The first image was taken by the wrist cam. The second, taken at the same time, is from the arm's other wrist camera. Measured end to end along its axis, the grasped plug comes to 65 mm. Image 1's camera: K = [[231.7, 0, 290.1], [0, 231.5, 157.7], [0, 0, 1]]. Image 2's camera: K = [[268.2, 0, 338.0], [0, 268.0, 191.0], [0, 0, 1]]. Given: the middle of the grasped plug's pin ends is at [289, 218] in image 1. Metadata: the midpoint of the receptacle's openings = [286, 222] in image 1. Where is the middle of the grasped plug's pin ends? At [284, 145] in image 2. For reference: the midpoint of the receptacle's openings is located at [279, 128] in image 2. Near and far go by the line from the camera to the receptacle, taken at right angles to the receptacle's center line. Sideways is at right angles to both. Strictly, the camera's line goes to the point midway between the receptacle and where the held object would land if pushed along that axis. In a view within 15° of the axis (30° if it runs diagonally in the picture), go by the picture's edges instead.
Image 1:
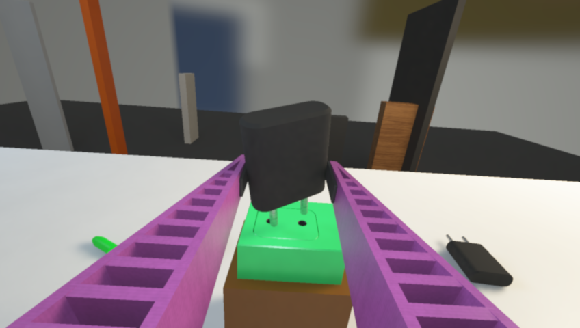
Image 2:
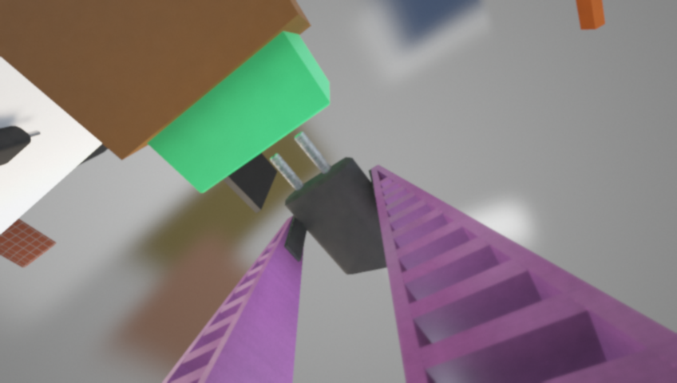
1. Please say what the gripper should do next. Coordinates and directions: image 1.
Swing the grasped plug's rear end 4 deg to the right and 12 deg further from the camera, pivoting on its tip. Twist it 27 deg clockwise, as seen from its rear end. Move the grasped plug 2 mm to the left and 4 mm further from the camera. Then push it straight in.

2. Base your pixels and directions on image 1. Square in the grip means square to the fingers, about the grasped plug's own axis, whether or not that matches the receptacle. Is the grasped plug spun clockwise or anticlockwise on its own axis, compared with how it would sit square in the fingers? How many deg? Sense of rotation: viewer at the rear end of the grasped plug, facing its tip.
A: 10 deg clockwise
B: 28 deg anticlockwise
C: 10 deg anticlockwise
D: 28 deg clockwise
B

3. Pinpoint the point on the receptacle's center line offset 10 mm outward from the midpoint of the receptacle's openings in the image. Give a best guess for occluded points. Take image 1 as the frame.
[287, 207]

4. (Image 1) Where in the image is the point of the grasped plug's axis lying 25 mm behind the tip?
[288, 184]

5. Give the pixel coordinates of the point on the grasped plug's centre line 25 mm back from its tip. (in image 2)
[324, 192]

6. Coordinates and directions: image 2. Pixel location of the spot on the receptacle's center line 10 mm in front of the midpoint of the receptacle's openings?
[295, 147]

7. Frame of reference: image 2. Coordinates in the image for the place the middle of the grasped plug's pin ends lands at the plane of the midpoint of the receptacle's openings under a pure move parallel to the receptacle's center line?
[275, 133]

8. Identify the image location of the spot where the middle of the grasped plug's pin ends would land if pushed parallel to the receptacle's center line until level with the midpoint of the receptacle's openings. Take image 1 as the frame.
[288, 226]

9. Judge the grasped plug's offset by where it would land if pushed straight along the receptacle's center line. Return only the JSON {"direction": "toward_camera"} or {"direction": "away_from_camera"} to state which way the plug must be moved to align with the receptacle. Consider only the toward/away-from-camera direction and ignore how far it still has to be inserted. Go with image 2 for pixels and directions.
{"direction": "away_from_camera"}

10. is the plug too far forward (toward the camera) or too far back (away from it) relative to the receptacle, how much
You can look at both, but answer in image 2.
too far forward, 4 mm
